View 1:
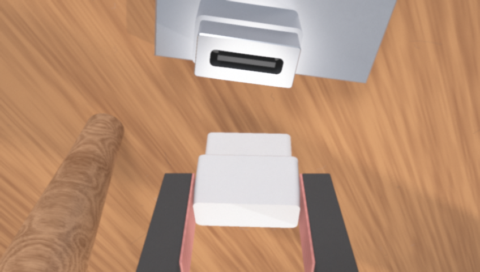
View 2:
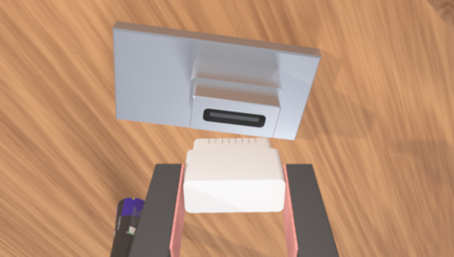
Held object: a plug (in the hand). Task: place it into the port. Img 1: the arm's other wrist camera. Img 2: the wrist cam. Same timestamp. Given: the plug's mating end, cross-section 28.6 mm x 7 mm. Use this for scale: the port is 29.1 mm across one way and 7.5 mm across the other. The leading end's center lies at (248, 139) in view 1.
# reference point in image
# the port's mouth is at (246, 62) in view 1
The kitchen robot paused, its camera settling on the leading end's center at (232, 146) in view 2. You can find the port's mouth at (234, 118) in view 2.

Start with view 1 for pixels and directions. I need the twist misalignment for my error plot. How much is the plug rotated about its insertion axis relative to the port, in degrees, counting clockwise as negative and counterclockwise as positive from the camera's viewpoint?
9°
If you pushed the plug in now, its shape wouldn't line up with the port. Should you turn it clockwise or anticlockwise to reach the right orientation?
Turn it clockwise.
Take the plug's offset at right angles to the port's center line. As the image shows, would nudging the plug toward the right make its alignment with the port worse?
Yes
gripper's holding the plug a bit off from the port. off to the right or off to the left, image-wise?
to the right
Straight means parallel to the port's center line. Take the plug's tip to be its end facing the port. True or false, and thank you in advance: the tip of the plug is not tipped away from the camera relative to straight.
True
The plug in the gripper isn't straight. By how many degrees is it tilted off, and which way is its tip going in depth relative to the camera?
9°, tip toward the camera
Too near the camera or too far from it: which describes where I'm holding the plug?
Too far from it.
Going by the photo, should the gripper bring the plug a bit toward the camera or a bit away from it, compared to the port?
A bit toward the camera, 11.8 mm.
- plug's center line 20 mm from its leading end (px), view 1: (247, 186)
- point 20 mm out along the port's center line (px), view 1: (246, 89)
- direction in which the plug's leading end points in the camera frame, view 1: [0.04, -0.74, 0.68]
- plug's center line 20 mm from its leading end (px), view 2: (233, 176)
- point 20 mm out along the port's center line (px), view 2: (234, 146)
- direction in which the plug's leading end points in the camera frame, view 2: [-0.01, -0.48, 0.88]
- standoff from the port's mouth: 33.9 mm
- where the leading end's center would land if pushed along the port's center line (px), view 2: (232, 96)
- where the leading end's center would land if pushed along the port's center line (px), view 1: (248, 88)
